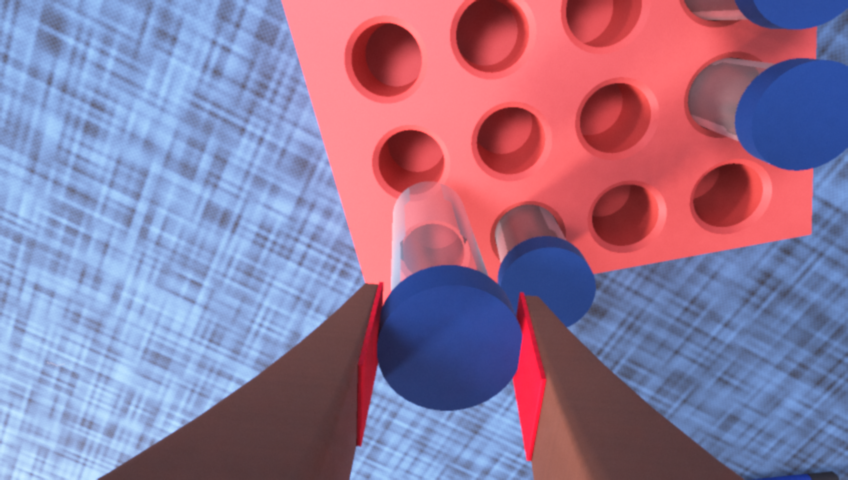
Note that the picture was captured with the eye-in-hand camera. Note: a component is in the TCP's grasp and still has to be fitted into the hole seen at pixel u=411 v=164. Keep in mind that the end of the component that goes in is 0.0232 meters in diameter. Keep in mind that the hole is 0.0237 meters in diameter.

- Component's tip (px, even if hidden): (428, 215)
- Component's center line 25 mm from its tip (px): (433, 244)
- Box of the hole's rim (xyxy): [377, 130, 444, 196]
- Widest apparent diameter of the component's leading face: 64 px
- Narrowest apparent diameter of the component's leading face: 60 px
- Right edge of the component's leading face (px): (460, 220)
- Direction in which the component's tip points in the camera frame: [-0.04, -0.37, 0.93]
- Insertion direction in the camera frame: [0.05, -0.37, 0.93]

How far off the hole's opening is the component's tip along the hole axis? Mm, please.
Hard to tell when looking along the axis: probably 5 to 25 mm. A look from the side would settle it.
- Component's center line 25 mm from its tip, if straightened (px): (425, 244)
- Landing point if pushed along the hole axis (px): (430, 195)

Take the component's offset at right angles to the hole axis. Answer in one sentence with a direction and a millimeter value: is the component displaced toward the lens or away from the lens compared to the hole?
It is displaced 9.9 mm away from the lens.

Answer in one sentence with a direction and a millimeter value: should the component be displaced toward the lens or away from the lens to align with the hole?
It should be displaced 9.9 mm toward the lens.

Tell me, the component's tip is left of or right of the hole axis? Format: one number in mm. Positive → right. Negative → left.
+9.0

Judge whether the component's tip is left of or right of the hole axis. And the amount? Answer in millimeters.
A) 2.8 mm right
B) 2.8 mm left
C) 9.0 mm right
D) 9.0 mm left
C

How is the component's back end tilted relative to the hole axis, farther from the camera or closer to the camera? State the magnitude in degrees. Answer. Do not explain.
1 degree closer
